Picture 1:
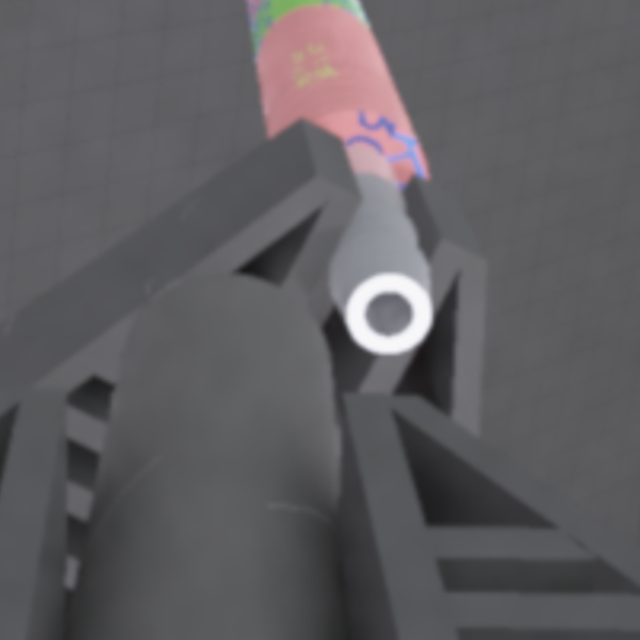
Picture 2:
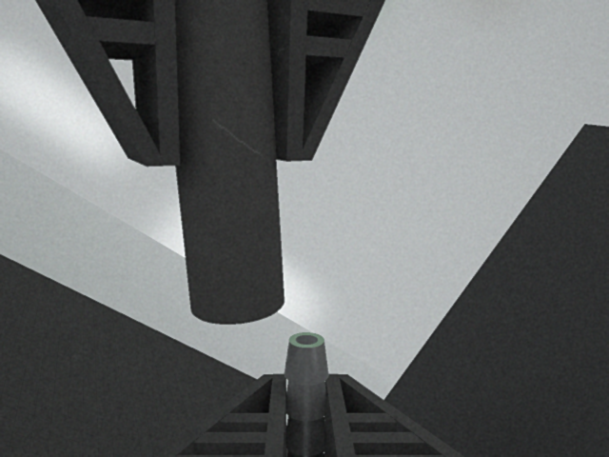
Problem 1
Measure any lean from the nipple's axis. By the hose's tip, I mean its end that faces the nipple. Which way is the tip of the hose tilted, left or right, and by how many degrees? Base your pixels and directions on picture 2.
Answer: Right, 3 degrees
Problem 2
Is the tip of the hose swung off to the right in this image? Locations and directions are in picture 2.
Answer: Yes.
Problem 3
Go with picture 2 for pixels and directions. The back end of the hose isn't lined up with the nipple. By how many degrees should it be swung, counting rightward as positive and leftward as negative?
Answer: +3°
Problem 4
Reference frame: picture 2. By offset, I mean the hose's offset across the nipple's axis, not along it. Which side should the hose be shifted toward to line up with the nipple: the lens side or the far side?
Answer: the far side
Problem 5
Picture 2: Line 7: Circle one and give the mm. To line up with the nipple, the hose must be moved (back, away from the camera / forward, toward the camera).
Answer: Back, away from the camera, 4.8 mm
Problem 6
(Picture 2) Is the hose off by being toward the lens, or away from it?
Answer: Toward the lens, 4.8 mm.
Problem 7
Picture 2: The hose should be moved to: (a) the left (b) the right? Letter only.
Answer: b
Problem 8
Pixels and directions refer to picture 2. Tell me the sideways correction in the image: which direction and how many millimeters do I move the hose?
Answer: Right, 9.8 mm
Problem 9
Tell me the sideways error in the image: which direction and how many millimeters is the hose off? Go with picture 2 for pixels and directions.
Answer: Left, 9.8 mm
